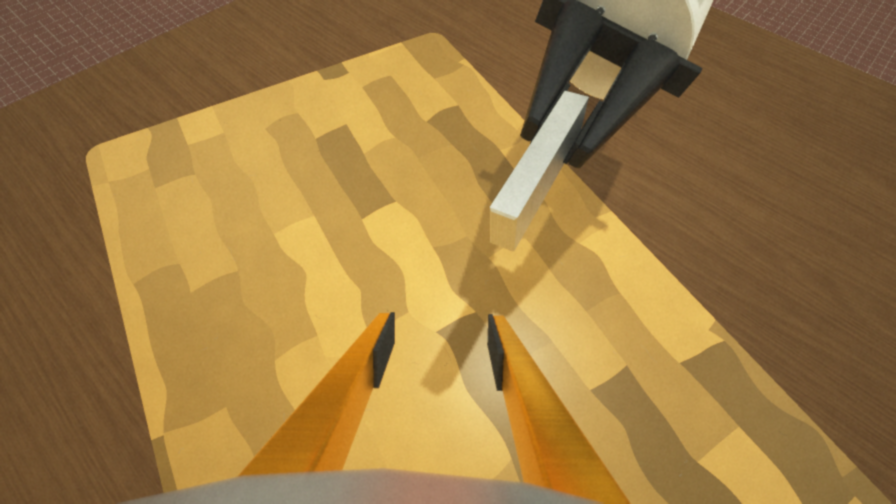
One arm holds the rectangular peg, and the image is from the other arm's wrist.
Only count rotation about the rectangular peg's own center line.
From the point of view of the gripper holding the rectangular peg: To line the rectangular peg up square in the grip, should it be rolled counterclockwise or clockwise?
Counterclockwise
